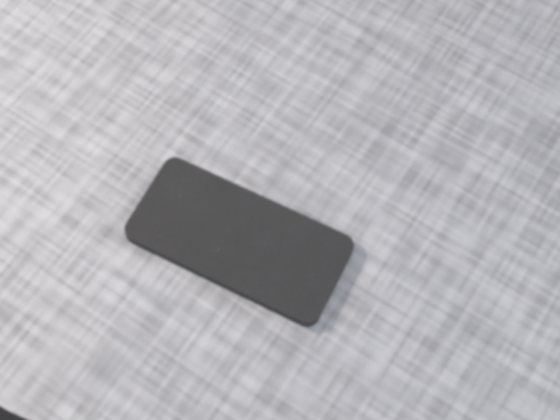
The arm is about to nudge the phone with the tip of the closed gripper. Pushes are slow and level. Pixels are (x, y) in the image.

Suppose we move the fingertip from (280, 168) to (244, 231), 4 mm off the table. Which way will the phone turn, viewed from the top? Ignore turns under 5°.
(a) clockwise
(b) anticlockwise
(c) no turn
c
